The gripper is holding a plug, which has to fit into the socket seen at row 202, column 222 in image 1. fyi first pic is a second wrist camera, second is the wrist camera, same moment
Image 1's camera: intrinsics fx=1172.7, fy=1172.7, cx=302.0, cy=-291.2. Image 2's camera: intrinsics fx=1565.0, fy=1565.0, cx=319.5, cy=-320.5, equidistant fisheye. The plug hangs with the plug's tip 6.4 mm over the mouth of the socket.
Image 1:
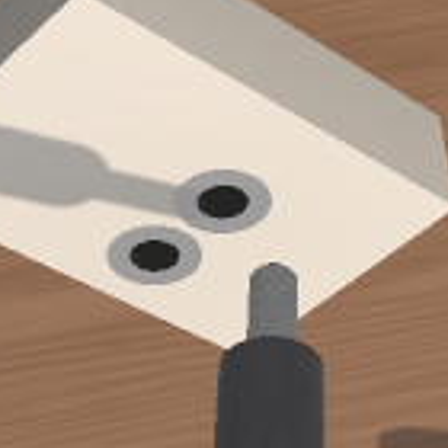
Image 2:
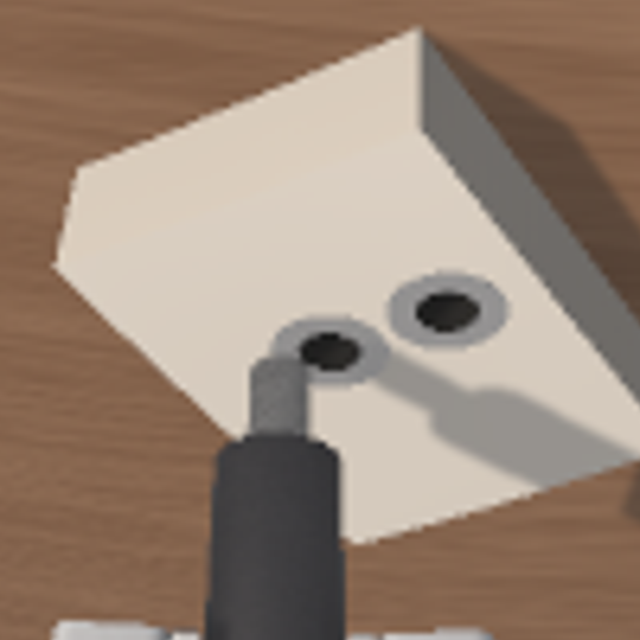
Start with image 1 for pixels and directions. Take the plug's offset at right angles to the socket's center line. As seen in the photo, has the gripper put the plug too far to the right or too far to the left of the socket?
It has put it too far to the right.

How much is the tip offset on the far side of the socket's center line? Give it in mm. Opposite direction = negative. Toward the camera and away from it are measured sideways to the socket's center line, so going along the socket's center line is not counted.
4

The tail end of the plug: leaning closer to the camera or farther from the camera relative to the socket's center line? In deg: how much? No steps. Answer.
closer, 1°

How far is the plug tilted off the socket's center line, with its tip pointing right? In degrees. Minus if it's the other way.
3
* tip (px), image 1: [273, 273]
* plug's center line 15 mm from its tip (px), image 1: [270, 406]
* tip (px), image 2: [280, 365]
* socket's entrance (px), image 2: [329, 352]
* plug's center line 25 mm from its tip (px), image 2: [275, 606]
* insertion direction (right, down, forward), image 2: [0.04, -0.46, 0.89]
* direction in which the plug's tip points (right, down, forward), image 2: [0.00, -0.49, 0.87]
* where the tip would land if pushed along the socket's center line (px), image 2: [285, 313]
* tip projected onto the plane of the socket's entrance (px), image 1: [272, 223]

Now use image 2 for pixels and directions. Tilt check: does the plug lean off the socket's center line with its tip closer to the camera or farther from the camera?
closer

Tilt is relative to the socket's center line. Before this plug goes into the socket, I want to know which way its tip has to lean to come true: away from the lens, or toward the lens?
Away from the lens
